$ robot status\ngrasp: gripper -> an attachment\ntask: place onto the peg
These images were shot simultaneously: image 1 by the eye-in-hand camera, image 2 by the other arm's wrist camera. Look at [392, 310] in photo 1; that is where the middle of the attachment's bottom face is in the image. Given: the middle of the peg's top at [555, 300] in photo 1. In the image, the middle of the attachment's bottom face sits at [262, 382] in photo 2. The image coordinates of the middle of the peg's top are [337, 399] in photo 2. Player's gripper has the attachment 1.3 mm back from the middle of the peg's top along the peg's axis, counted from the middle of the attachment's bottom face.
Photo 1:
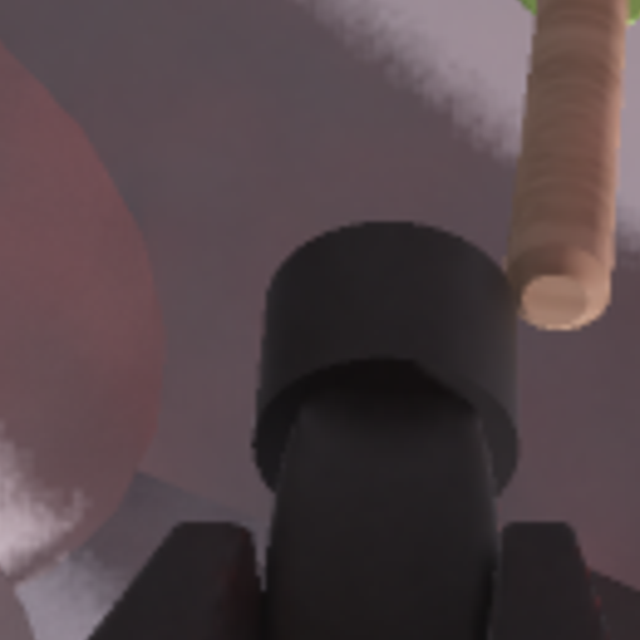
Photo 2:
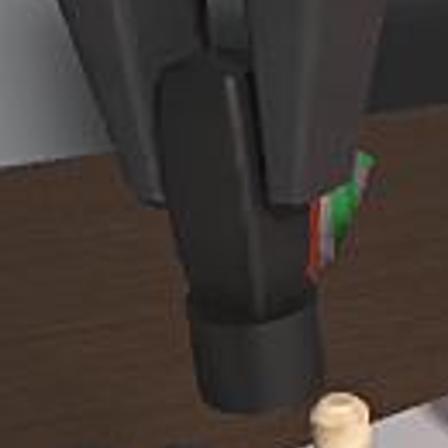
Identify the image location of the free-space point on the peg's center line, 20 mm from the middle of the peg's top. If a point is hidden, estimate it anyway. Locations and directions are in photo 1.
[538, 487]

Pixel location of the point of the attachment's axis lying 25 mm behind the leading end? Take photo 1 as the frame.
[381, 582]

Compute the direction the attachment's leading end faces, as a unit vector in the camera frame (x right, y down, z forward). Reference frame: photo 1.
[-0.07, -0.71, 0.70]

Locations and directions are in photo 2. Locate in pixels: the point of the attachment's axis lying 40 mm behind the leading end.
[226, 103]

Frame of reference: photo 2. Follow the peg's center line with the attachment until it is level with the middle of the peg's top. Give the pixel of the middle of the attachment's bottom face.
[263, 391]

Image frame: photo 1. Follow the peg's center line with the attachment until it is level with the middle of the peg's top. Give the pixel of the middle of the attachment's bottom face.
[394, 299]

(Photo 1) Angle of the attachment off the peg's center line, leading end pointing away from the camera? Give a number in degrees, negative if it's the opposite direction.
-5.6

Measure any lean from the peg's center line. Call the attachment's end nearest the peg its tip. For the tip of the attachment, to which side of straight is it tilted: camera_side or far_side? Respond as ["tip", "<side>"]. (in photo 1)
["tip", "camera_side"]

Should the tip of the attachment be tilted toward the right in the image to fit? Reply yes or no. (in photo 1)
yes

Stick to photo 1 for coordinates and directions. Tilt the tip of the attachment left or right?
Right

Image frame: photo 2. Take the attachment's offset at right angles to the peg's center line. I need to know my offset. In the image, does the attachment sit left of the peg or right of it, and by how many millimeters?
Left of it, 9.9 mm
